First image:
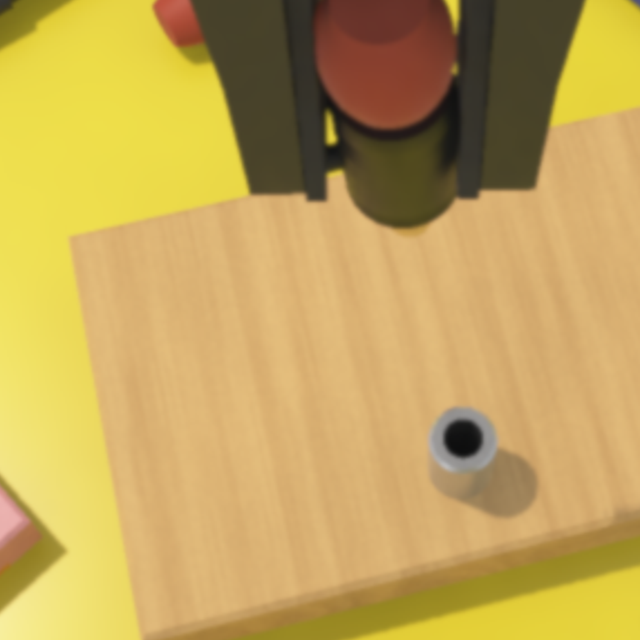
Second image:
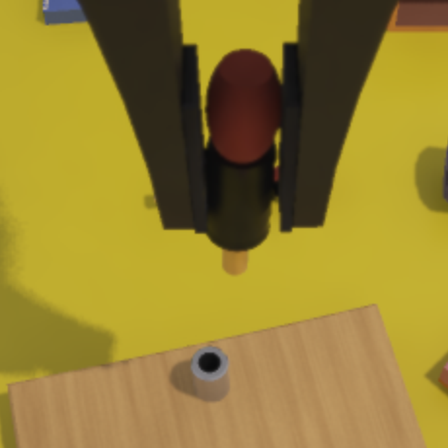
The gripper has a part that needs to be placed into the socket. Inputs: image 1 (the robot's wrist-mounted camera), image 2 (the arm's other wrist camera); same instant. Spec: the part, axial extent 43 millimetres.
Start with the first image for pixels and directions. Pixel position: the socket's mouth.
(463, 438)
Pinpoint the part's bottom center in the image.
(410, 216)
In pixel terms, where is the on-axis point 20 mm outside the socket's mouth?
(468, 382)
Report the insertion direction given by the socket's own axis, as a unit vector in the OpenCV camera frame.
[0.00, 0.43, 0.90]
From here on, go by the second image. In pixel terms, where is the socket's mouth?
(209, 362)
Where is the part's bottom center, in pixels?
(234, 265)
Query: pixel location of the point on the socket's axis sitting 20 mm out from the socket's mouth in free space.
(205, 316)
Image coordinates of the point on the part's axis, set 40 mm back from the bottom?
(245, 82)
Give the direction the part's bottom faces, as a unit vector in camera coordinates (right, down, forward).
[-0.05, 0.61, 0.79]
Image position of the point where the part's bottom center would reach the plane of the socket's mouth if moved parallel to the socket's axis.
(239, 389)
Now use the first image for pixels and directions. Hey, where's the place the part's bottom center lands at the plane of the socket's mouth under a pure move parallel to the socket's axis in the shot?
(409, 386)
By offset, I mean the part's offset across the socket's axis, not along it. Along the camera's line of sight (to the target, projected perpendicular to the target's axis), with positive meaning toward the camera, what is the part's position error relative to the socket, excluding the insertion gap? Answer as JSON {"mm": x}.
{"mm": -6}
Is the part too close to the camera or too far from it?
Too far
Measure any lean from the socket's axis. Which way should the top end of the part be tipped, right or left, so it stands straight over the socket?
It should be tipped right.
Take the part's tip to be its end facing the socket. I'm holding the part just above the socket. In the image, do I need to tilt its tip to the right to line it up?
No
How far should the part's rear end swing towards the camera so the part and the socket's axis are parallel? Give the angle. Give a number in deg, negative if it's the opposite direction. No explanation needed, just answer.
-4
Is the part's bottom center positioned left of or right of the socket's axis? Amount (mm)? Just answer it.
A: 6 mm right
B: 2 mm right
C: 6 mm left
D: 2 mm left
C
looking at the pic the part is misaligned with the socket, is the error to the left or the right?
to the left
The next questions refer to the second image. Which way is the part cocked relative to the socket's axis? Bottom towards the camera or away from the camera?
towards
